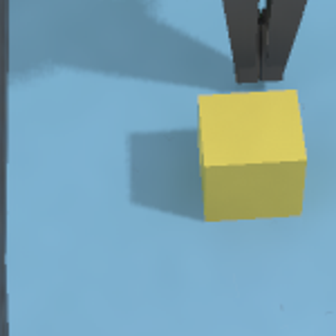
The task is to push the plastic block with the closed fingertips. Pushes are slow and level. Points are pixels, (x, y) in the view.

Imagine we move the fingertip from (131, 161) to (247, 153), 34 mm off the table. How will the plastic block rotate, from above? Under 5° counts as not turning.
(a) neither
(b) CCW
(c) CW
b
